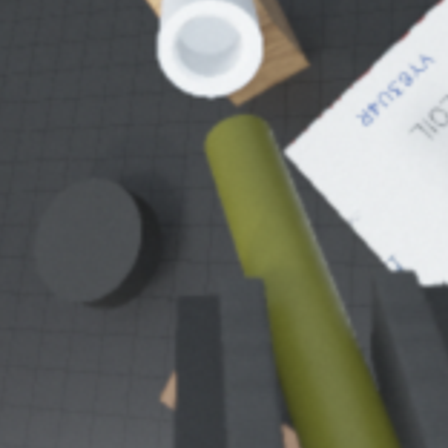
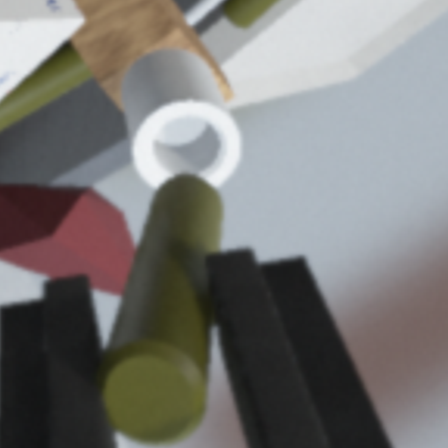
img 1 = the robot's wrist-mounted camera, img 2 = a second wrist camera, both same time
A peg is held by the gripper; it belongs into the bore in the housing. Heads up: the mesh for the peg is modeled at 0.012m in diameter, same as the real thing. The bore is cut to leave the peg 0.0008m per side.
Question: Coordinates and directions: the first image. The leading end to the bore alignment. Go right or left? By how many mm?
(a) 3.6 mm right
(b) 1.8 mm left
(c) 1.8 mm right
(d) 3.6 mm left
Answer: d
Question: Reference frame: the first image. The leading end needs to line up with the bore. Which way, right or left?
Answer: left
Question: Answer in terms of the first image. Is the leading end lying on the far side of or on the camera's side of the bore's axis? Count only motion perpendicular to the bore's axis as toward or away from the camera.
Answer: far side
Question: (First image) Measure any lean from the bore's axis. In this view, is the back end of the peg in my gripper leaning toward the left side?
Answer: No
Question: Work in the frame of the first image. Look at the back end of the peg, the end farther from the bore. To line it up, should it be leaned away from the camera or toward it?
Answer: Toward it
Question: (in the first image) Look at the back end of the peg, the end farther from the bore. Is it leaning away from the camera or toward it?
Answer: Away
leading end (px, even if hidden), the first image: [236, 136]
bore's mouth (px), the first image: [210, 48]
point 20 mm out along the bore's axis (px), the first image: [212, 90]
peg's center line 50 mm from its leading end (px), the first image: [331, 396]
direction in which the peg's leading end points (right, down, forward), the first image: [-0.20, -0.56, 0.80]
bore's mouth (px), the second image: [187, 149]
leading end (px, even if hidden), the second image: [187, 205]
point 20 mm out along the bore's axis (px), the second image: [206, 206]
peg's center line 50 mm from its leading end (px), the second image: [160, 344]
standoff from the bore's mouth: 27.1 mm
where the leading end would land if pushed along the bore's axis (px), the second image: [164, 127]
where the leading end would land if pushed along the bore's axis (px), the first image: [230, 73]
